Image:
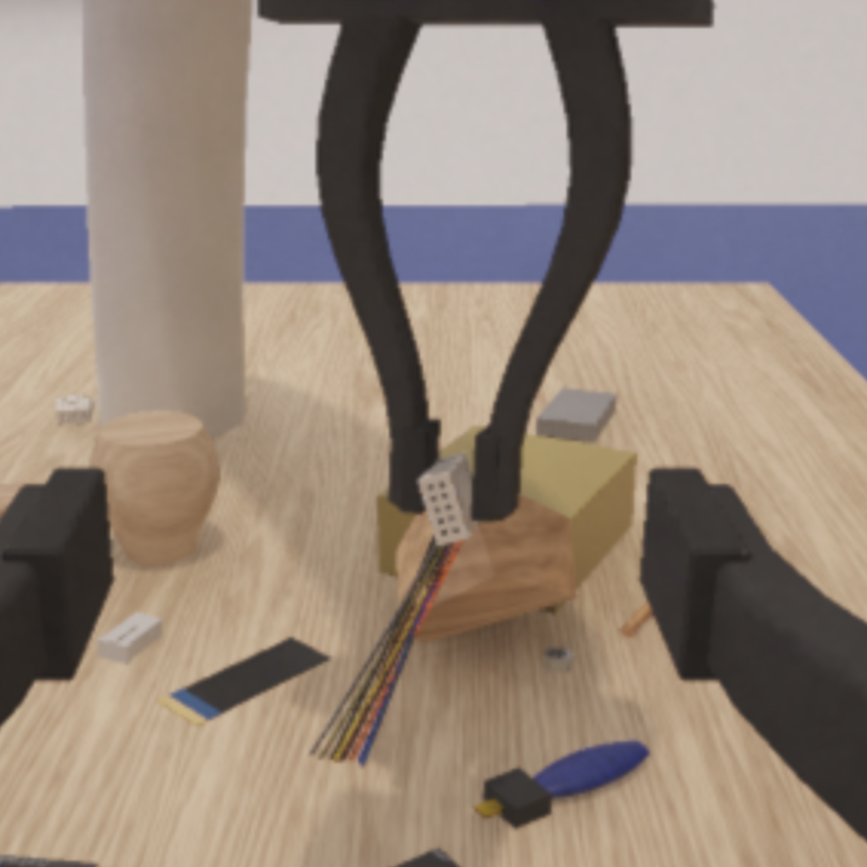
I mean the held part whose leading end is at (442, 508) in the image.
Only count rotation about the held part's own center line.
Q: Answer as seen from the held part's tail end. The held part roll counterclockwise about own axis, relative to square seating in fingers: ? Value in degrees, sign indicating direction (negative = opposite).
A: -20
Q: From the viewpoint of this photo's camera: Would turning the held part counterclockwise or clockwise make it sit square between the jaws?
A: clockwise
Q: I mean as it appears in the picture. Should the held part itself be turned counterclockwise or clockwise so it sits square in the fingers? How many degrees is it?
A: clockwise, 20 degrees
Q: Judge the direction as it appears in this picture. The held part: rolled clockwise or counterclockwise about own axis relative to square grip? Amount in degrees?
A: counterclockwise, 20 degrees
